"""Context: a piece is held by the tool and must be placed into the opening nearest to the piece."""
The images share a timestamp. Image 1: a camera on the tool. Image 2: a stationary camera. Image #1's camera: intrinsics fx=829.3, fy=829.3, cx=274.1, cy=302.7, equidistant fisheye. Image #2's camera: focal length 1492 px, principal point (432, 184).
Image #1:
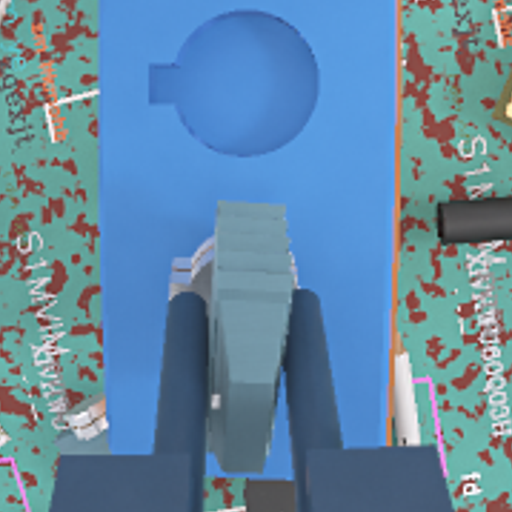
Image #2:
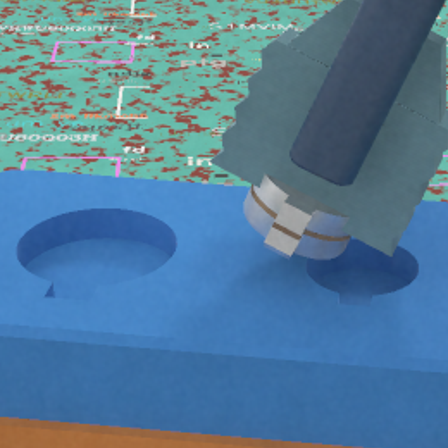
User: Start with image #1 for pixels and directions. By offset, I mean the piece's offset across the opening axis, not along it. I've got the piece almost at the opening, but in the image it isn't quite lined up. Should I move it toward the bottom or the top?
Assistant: bottom
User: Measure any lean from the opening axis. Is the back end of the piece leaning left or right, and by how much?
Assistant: Right, 7°
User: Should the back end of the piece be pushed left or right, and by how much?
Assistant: Left, 7°
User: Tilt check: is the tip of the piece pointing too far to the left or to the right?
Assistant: left
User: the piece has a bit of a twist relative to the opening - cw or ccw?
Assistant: cw
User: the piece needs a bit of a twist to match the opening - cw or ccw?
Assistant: ccw
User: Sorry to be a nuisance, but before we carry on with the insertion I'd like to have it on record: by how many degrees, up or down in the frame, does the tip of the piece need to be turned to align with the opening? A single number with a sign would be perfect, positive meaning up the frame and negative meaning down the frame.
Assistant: -23°
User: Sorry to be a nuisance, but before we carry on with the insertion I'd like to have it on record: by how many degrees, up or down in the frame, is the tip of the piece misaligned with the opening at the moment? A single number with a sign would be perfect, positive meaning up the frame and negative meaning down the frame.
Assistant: +23°
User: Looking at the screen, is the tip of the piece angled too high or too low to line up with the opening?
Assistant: Too high
